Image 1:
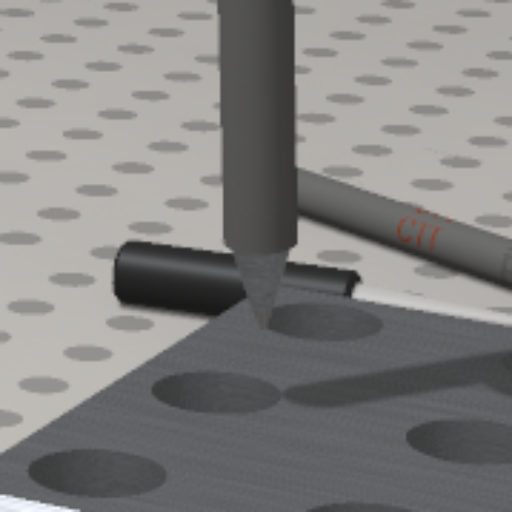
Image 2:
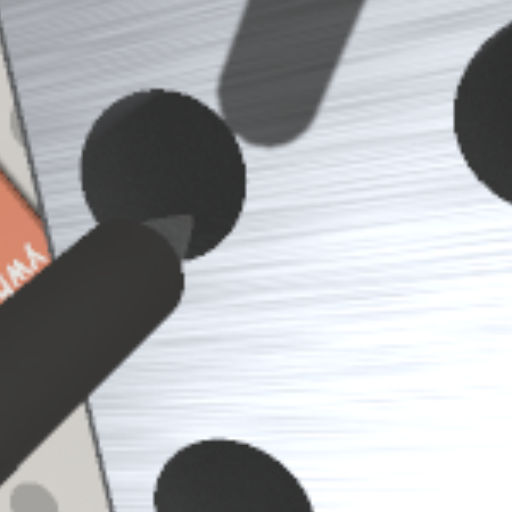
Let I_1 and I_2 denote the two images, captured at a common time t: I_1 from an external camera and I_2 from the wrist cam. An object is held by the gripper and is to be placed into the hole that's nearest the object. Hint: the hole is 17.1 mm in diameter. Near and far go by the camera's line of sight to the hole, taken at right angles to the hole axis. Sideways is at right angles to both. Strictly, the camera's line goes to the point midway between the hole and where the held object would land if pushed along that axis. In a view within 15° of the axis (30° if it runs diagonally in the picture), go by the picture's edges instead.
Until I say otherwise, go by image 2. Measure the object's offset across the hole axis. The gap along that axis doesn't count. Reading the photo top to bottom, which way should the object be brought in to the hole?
Toward the top

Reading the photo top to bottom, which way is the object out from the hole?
Toward the bottom

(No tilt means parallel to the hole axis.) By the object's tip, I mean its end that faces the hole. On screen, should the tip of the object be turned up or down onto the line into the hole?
down

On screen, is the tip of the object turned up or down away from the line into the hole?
up

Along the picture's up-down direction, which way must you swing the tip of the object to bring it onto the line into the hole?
Downward

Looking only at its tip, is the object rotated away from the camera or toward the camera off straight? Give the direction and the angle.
Toward the camera, 4°

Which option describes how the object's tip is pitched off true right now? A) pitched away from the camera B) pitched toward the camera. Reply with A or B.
B

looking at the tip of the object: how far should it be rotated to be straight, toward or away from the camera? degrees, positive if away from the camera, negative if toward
+4°

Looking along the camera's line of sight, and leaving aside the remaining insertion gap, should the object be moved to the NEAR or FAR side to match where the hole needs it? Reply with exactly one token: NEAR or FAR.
FAR

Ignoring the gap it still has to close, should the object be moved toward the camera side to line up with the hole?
No

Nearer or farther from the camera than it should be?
nearer
